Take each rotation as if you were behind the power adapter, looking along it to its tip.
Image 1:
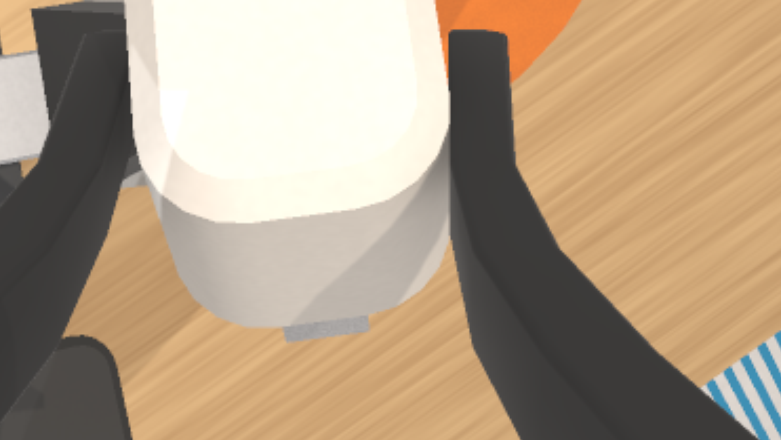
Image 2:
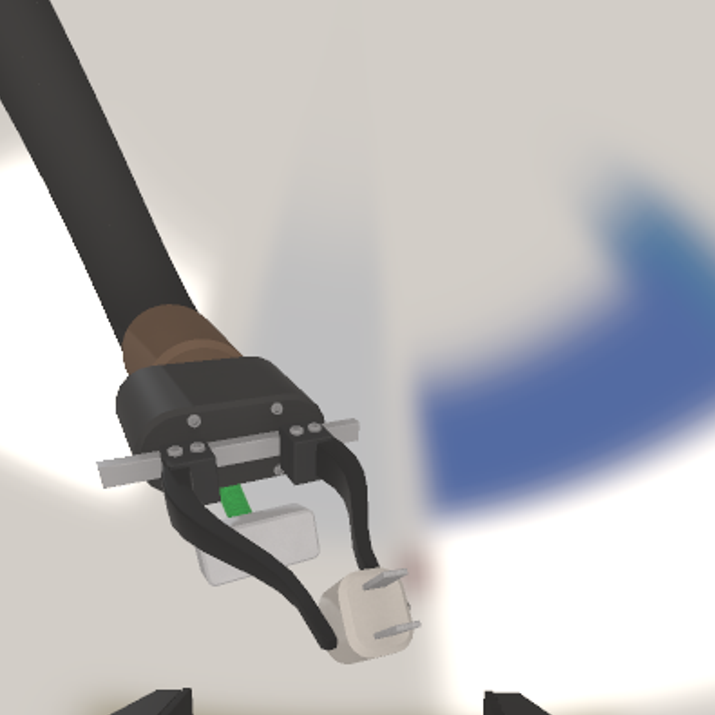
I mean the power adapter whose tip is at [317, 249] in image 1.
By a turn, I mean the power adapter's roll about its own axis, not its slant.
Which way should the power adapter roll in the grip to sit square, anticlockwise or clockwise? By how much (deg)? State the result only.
clockwise, 8°
